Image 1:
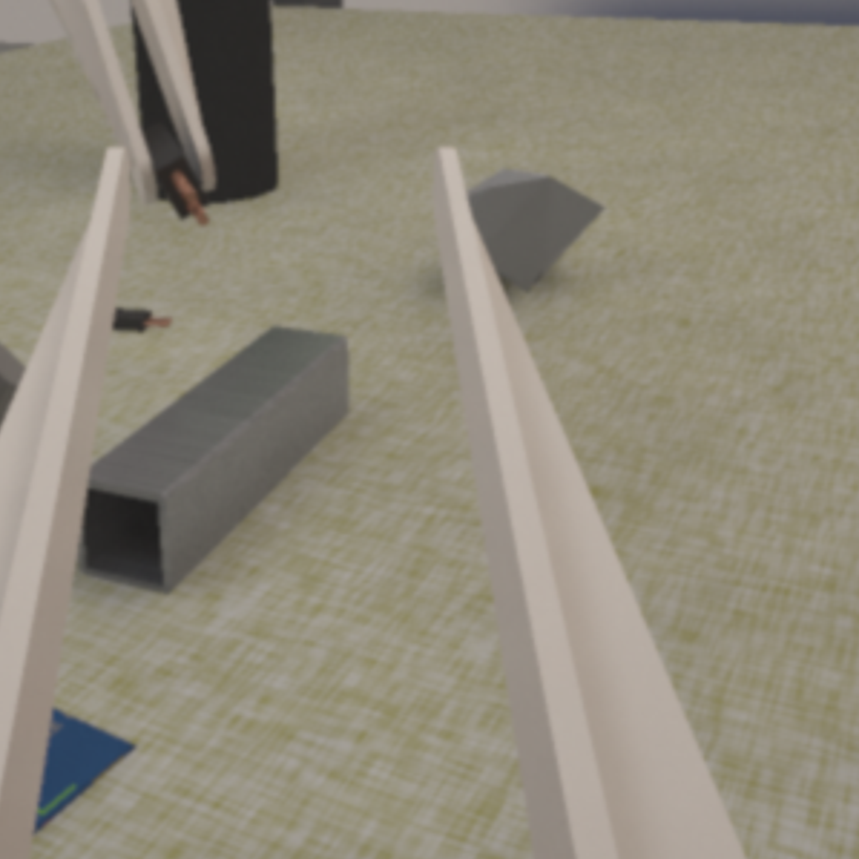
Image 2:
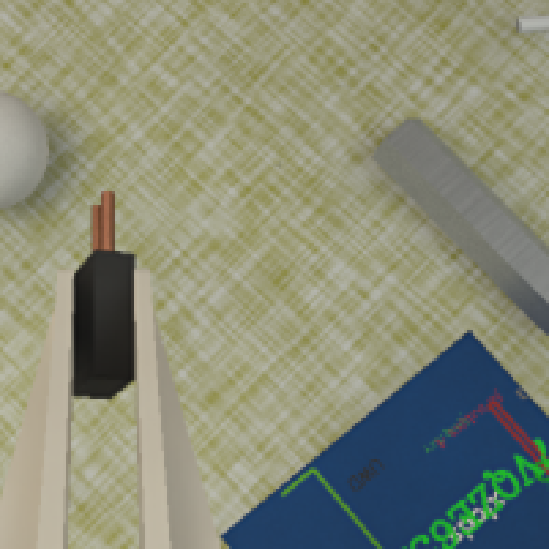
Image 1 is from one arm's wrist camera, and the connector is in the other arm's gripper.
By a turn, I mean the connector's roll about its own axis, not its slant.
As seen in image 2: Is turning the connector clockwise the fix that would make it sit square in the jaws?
no
